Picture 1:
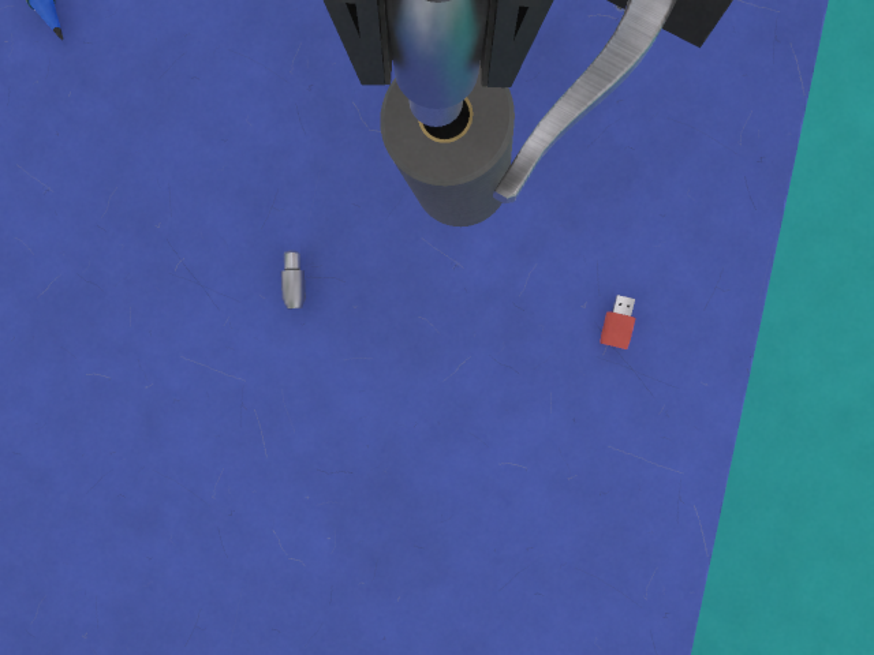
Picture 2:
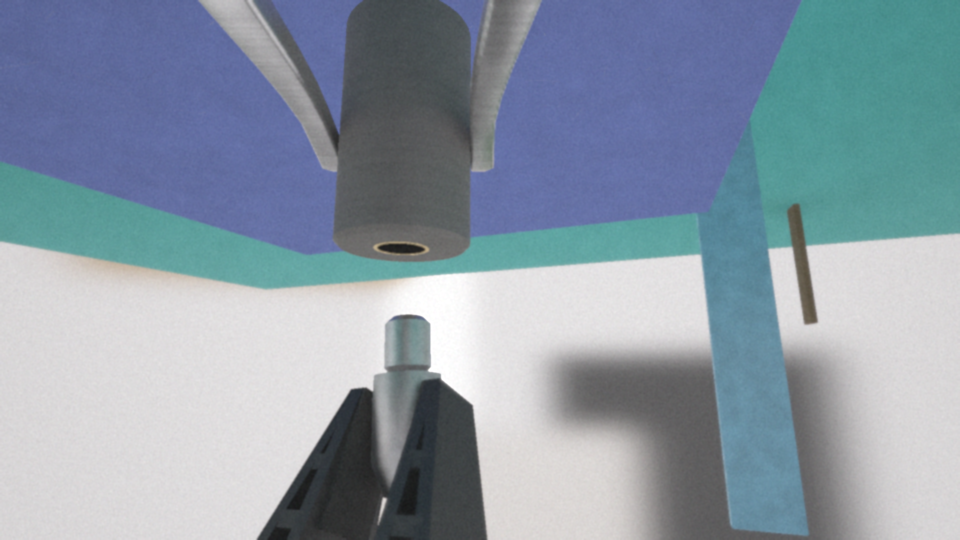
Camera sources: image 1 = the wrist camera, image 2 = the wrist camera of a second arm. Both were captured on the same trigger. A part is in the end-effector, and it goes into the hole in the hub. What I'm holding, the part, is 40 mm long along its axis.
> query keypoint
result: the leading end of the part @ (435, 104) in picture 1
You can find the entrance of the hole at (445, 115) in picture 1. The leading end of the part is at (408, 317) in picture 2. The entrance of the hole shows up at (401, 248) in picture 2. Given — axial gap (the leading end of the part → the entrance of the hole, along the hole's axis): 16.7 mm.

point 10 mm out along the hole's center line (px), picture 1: (441, 98)
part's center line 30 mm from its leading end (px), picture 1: (437, 13)
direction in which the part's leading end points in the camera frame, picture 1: [-0.01, 0.10, 1.00]
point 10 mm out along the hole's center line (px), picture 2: (400, 288)
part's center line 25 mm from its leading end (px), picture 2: (407, 423)
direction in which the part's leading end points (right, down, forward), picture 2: [-0.05, -0.94, 0.33]
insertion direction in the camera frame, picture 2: [0.00, -0.98, 0.20]
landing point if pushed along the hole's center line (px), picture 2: (410, 252)
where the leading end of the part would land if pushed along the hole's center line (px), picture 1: (443, 131)

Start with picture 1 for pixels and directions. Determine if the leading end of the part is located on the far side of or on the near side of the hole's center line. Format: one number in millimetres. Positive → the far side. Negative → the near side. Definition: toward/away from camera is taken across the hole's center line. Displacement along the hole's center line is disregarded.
-3.7

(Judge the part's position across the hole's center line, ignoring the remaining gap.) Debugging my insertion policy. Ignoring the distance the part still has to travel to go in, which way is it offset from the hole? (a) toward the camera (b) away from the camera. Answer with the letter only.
a

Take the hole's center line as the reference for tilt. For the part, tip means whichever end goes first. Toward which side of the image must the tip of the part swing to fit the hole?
Right

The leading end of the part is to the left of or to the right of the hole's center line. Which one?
left

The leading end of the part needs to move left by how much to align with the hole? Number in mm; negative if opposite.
-1.5

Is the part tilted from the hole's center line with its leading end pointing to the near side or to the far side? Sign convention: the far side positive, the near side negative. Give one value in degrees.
-4

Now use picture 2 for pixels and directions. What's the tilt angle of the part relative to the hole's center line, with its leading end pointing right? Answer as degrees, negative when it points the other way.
-1

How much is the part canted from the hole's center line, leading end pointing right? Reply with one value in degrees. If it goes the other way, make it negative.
-1
